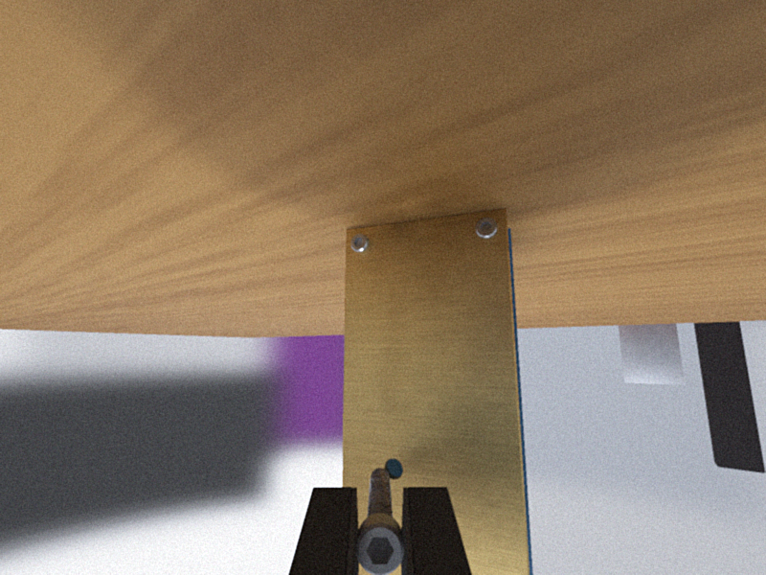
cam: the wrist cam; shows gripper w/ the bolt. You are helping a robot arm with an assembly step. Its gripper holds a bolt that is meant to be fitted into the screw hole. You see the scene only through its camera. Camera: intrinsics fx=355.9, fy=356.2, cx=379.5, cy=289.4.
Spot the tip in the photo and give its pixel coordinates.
(380, 477)

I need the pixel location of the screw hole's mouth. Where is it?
(393, 468)

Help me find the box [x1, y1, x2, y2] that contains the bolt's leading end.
[370, 467, 389, 487]

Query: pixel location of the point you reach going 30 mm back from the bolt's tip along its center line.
(380, 539)

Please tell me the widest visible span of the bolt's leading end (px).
21 px

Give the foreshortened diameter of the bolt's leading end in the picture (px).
19 px

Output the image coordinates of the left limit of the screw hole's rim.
(384, 467)

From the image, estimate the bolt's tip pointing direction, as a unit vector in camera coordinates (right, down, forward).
[0.00, 0.17, 0.99]

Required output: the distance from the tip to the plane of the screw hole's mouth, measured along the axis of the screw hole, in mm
9.3 mm

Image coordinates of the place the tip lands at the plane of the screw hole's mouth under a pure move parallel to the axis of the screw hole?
(392, 466)

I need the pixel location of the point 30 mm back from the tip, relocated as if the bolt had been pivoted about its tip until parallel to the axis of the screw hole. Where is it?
(318, 533)

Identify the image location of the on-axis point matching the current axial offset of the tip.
(381, 480)

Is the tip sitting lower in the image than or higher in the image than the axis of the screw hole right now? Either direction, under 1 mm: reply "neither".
neither

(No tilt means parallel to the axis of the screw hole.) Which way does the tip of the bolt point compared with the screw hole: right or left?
Left

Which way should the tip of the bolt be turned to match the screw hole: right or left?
Right
